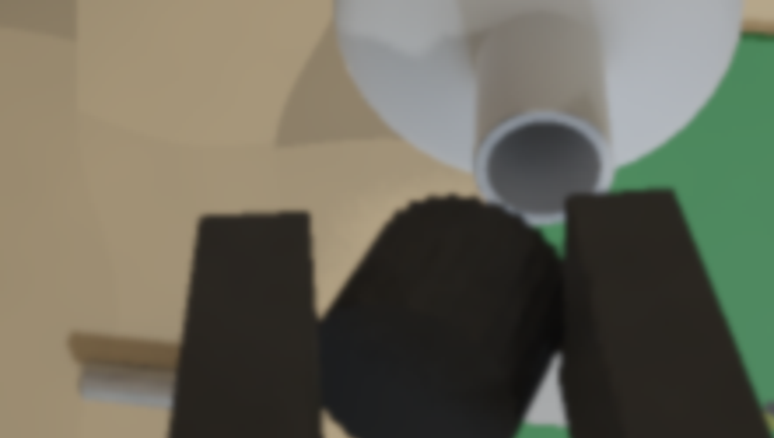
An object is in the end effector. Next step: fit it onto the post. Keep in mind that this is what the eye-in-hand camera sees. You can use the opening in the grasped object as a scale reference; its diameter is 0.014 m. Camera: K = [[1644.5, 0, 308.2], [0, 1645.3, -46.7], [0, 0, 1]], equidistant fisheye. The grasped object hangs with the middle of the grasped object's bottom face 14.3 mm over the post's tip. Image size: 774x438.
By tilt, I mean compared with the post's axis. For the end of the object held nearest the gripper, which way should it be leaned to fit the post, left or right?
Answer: right
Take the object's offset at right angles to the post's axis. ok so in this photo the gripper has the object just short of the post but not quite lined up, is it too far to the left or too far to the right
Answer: too far to the left
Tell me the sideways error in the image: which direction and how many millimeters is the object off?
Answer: Left, 6.0 mm
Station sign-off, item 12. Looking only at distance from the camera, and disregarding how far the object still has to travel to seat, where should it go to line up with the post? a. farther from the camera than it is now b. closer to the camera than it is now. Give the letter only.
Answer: b
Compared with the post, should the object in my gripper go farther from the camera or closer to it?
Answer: It should go closer to the camera.
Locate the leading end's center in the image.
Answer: (474, 280)
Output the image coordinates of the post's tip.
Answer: (543, 169)
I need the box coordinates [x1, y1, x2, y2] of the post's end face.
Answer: [473, 110, 614, 225]
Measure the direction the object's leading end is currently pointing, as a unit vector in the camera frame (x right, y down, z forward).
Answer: [0.42, -0.45, 0.78]
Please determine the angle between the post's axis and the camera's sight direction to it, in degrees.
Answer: 35 degrees
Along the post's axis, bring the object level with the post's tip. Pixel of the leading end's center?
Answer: (477, 181)
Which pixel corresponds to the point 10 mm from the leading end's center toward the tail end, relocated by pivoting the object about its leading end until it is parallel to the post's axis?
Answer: (472, 360)
